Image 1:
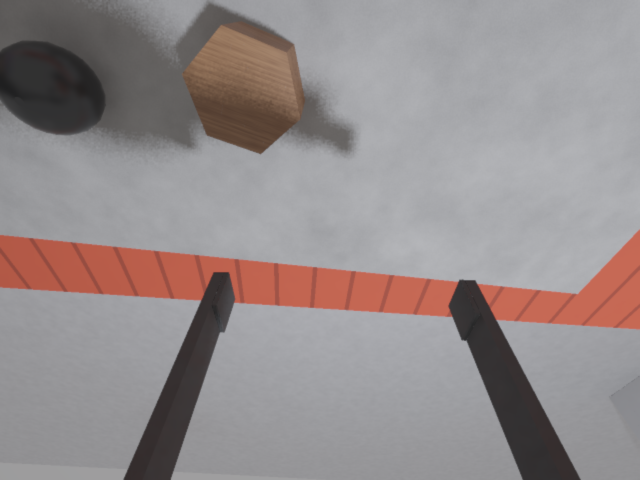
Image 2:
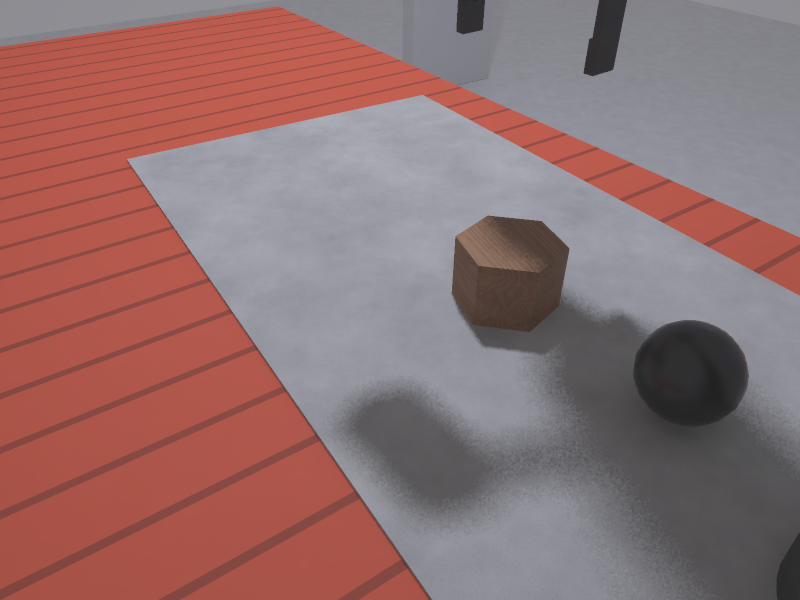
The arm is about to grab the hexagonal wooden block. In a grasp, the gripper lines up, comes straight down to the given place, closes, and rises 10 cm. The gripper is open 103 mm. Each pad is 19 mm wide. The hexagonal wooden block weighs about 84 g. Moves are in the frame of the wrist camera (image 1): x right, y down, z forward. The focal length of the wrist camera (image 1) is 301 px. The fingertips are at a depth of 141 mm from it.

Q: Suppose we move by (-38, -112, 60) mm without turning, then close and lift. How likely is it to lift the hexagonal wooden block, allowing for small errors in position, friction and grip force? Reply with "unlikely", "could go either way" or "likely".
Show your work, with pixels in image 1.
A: Open fingertips: (201, 104) and (355, 108)
Their height above the table: 20 mm
Way in: clear.
The fingers overlap it by 24 mm from their tips.
Width at the pads: 62 mm
Once gripped, the pads press on it about 5° from head-on.
Weight: about 84 g
Center of mass: (251, 89), 11 mm horizontally from the middle of where it's gripped
The pads can hold that.
Answer: likely
